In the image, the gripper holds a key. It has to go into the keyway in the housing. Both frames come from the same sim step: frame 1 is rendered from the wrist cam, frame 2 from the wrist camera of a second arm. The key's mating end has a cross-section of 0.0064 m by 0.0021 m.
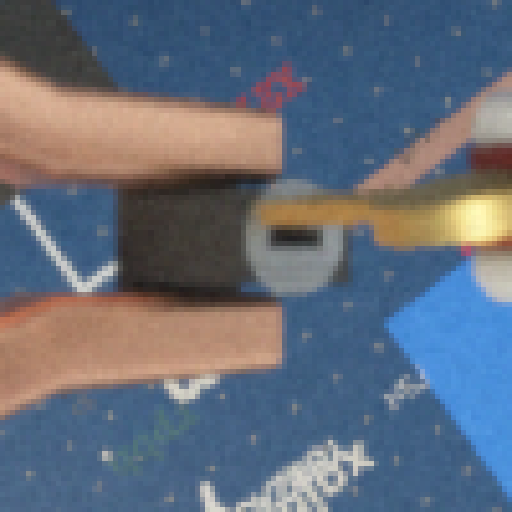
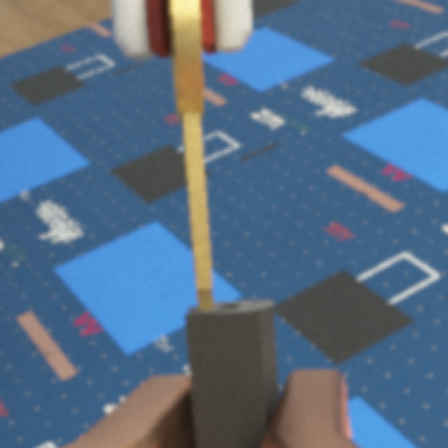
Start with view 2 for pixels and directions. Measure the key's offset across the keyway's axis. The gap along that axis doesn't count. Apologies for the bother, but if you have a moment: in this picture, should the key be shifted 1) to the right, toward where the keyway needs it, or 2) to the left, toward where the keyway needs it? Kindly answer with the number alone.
1

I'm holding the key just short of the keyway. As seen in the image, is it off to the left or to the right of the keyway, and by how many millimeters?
To the left, 3 mm

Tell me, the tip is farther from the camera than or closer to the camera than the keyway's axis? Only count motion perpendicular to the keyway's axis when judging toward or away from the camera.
Closer

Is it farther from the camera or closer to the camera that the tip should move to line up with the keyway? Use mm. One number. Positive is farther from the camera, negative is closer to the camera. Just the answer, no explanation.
3

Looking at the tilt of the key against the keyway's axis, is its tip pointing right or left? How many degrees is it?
0 deg

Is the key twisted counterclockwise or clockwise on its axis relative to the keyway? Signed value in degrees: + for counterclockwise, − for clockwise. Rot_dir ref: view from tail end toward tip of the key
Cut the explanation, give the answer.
15
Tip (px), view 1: x=269, y=210
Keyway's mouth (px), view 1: x=294, y=237
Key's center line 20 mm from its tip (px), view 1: x=384, y=204
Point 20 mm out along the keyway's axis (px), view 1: x=406, y=235
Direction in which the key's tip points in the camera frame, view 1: [-0.44, 0.00, 0.90]
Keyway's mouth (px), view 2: x=230, y=306
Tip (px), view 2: x=205, y=309
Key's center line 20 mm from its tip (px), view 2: x=193, y=156
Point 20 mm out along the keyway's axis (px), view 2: x=219, y=157
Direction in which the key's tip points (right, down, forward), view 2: [0.05, 0.98, 0.21]
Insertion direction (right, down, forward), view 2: [0.05, 0.97, 0.24]
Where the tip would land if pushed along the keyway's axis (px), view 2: x=205, y=310
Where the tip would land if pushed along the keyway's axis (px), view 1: x=268, y=210

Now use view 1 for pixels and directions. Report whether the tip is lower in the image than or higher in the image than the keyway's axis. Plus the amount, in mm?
3 mm higher

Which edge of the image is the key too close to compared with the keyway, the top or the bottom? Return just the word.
top
